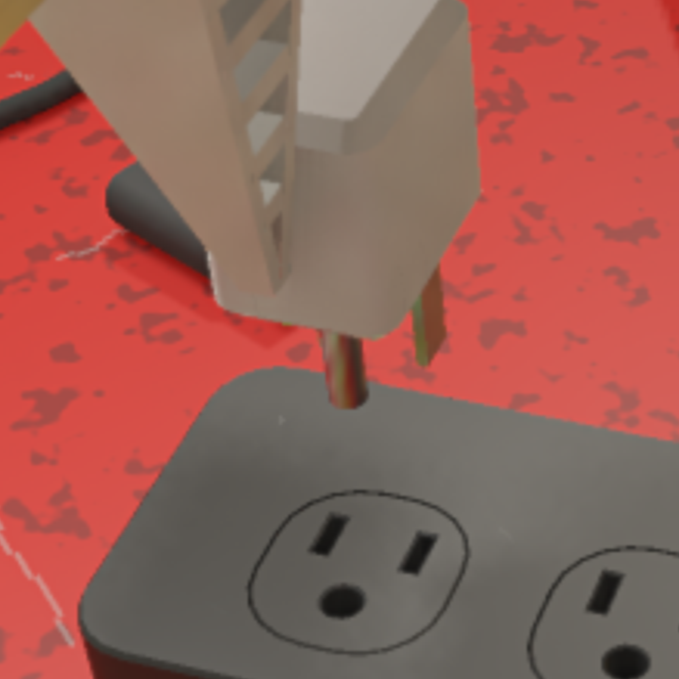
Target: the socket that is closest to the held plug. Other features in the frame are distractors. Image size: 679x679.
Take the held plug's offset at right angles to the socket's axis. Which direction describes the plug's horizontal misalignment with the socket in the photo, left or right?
Right

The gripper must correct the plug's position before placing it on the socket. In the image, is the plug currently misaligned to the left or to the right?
To the right

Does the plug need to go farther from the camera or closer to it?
Farther from the camera, by 1 mm.
